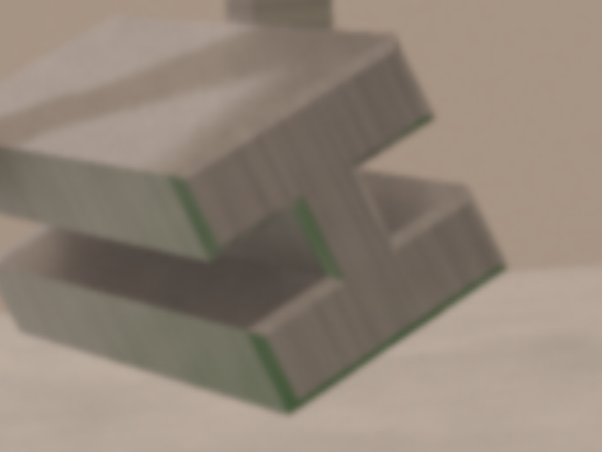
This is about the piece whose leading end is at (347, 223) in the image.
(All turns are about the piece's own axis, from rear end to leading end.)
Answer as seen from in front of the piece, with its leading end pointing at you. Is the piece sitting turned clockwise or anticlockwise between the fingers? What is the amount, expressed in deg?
Anticlockwise, 24.6°
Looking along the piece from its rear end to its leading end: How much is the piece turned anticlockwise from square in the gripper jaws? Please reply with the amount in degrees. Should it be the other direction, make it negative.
-24.6
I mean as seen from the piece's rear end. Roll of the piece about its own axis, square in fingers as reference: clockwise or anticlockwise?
Clockwise
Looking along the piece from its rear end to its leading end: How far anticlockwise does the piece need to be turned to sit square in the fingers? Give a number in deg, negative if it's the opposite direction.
24.6
